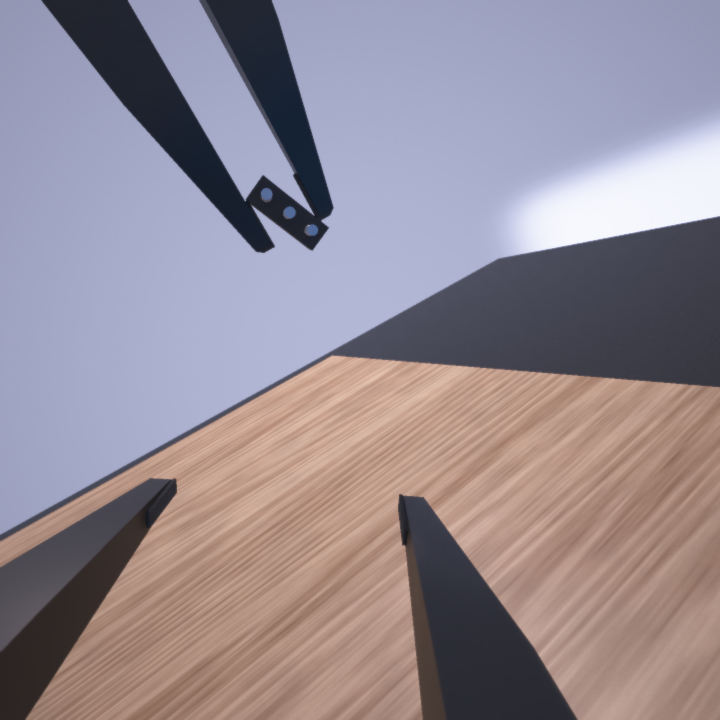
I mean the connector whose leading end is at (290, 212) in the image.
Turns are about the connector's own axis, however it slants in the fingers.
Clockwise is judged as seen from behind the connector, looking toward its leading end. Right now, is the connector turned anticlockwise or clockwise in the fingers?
Clockwise

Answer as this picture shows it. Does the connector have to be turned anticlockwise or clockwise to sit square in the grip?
Clockwise

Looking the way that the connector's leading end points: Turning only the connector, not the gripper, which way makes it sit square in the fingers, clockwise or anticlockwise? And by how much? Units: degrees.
24 degrees anticlockwise
